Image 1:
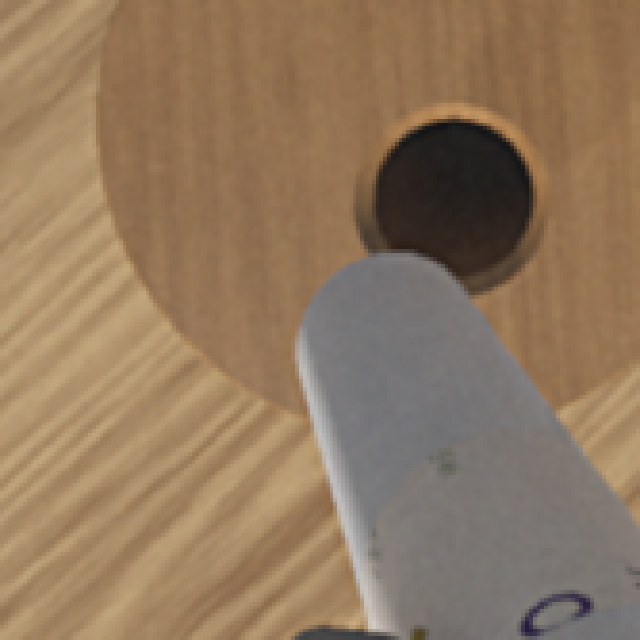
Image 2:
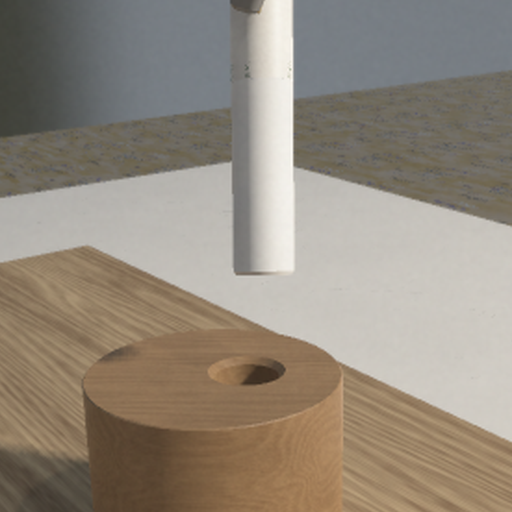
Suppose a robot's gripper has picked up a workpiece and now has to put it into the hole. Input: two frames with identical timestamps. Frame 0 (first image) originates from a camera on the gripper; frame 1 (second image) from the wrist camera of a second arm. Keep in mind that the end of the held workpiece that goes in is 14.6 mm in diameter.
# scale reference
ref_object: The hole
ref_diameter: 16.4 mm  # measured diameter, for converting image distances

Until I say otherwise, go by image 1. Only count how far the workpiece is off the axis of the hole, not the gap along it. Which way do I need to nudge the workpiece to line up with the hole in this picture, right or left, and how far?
Right, 2.7 mm
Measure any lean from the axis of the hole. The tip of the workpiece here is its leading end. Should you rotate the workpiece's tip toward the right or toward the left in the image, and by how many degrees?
Toward the right, 16°
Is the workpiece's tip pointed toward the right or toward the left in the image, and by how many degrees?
Toward the left, 16°
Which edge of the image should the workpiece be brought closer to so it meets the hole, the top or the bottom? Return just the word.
top
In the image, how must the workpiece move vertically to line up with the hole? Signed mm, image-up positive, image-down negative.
+5.4 mm
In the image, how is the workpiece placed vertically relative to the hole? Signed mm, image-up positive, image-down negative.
-5.4 mm
